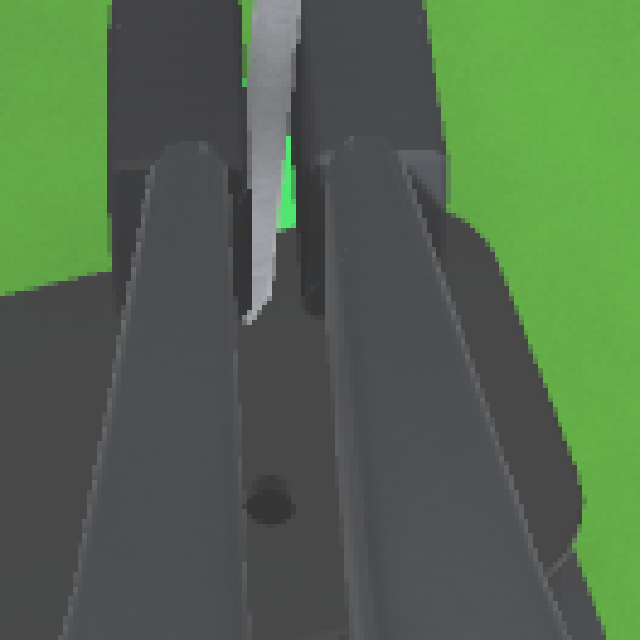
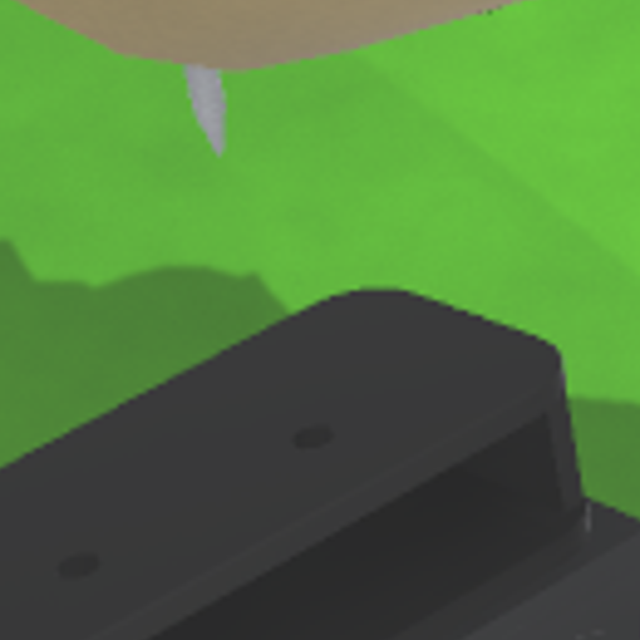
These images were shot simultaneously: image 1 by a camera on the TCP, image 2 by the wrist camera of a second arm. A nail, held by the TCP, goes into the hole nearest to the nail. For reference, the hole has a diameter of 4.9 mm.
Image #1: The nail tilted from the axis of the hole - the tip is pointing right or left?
left
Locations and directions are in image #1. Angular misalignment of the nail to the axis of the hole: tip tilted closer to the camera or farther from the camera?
closer
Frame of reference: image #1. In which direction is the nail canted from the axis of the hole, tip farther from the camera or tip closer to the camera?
closer
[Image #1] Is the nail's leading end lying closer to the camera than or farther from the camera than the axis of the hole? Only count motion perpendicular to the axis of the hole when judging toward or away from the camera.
farther
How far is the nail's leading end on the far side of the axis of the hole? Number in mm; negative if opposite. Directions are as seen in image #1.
2.0
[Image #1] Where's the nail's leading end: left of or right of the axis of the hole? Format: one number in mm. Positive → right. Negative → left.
-2.1
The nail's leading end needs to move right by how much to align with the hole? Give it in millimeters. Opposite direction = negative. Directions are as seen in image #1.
2.1
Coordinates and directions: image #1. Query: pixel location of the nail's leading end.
(248, 321)
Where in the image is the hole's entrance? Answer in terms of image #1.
(270, 500)
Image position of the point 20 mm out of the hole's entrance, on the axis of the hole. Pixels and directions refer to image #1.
(272, 407)
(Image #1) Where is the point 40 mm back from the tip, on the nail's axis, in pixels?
(276, 9)
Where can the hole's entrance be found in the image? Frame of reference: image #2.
(313, 437)
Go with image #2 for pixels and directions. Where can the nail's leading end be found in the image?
(220, 155)
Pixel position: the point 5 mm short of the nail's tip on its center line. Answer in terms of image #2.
(209, 105)
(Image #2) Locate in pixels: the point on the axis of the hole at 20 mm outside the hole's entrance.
(272, 265)
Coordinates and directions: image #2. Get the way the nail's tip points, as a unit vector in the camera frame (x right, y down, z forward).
[0.23, 0.86, 0.46]
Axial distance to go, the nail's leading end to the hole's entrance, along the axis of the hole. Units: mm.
32.1 mm
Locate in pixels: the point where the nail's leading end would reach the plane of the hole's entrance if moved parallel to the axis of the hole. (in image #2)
(288, 437)
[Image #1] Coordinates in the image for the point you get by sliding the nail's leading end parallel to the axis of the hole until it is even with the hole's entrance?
(248, 479)
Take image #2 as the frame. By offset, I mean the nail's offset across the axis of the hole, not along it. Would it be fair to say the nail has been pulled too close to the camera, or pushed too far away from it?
pushed
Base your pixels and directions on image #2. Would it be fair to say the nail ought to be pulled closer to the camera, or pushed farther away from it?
pulled
